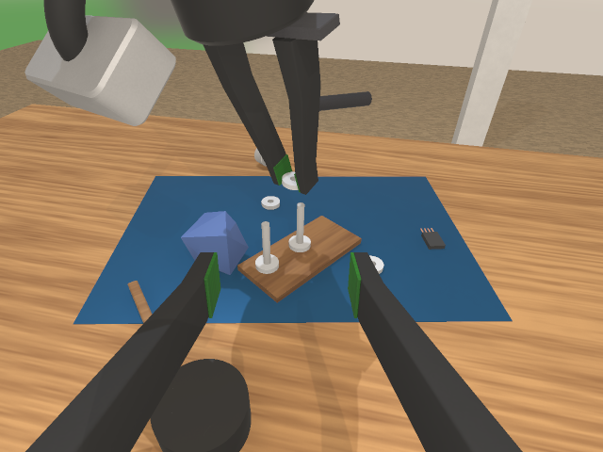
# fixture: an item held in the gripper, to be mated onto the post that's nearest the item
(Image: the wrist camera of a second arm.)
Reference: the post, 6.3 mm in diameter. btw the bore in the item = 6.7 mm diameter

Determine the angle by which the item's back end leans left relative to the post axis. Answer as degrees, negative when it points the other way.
-4

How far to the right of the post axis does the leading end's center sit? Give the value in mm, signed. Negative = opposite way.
-6.2

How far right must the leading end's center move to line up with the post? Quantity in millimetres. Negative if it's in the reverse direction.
+6.2

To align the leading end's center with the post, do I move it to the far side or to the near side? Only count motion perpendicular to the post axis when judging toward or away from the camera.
near side

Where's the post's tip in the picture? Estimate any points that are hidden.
[300, 204]

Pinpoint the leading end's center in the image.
[293, 183]

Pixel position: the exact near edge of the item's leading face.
[293, 190]

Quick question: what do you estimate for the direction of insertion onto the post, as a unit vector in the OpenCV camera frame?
[-0.01, 0.80, 0.60]

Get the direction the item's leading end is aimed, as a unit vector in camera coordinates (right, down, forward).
[-0.07, 0.76, 0.65]

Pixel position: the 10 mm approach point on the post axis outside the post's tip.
[301, 194]

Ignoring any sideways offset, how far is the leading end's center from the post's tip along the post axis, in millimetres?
17.5 mm

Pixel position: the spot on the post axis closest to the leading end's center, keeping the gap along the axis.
[301, 186]

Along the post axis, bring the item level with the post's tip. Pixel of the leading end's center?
[293, 201]
